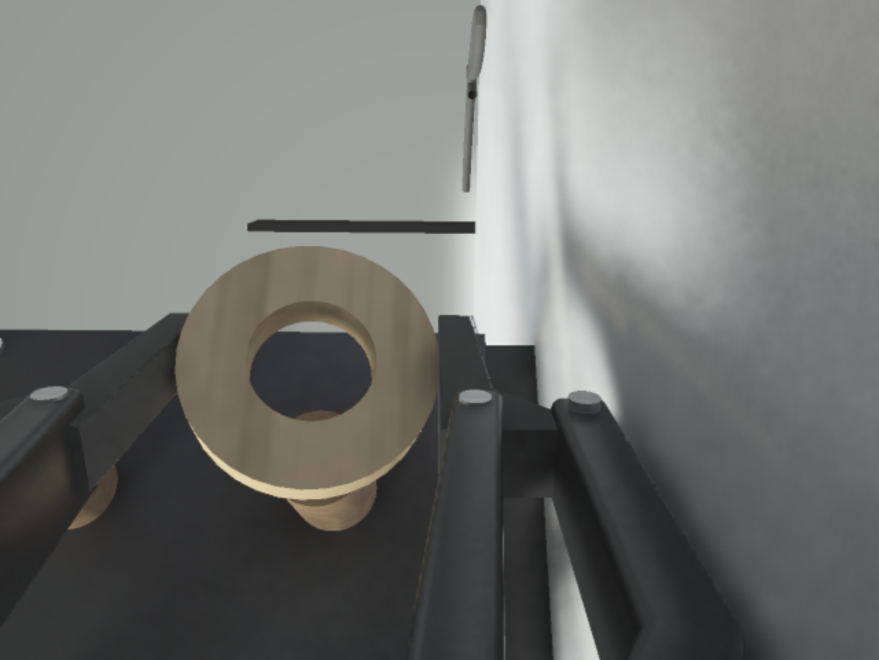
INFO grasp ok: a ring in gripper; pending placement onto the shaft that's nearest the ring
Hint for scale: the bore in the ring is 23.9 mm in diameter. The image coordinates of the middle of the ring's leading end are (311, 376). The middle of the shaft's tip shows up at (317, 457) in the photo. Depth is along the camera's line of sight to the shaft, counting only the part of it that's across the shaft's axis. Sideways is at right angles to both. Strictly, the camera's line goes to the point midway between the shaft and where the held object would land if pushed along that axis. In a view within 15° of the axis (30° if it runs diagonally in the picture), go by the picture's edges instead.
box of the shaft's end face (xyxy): [268, 411, 366, 506]
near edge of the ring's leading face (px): (363, 486)
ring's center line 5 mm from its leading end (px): (312, 367)
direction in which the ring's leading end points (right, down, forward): [-0.18, 0.40, 0.90]
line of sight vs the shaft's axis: 17.6 degrees
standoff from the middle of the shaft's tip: 0.010 m
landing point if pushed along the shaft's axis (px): (319, 394)
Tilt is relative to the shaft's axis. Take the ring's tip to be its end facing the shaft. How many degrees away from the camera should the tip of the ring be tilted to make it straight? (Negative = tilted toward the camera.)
-6.1°
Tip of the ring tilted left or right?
Left
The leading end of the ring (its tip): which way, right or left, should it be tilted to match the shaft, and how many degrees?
Right, 7.7°
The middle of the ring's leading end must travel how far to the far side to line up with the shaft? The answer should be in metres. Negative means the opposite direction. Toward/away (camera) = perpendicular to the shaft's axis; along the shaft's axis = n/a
-0.012
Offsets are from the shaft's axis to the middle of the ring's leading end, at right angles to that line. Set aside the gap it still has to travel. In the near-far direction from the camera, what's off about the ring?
It's too far from the camera.
